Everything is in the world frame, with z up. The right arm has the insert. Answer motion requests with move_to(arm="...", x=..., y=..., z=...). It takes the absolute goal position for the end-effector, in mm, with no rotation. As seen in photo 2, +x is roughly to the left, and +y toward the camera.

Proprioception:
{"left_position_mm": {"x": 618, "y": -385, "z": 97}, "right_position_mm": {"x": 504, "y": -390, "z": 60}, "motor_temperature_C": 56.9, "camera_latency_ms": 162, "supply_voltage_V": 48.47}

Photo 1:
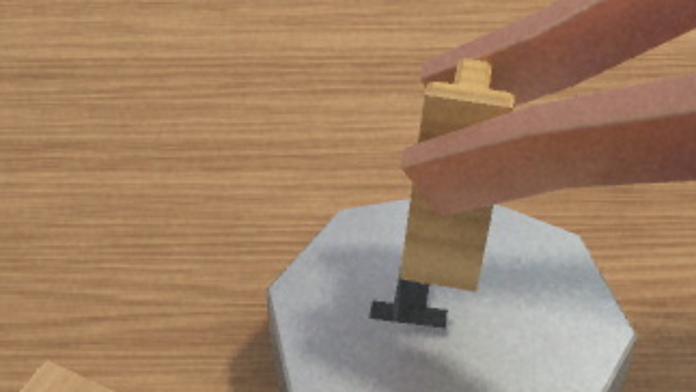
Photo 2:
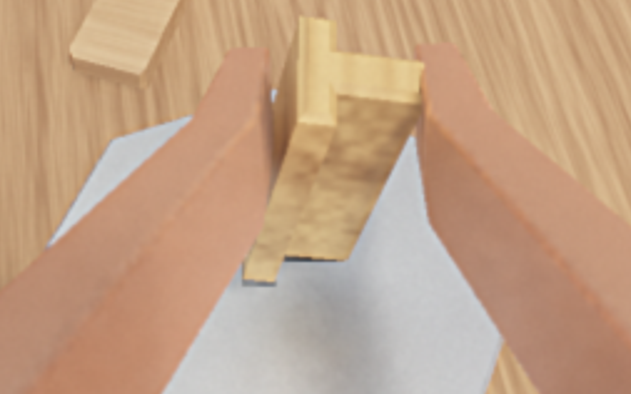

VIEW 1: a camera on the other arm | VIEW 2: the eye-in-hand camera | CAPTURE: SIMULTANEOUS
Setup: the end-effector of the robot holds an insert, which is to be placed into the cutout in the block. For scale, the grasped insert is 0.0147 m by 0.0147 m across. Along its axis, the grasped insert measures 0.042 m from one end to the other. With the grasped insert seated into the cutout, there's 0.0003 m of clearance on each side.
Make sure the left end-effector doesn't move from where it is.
move_to(arm="left", x=618, y=-385, z=97)
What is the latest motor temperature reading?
56.9 C
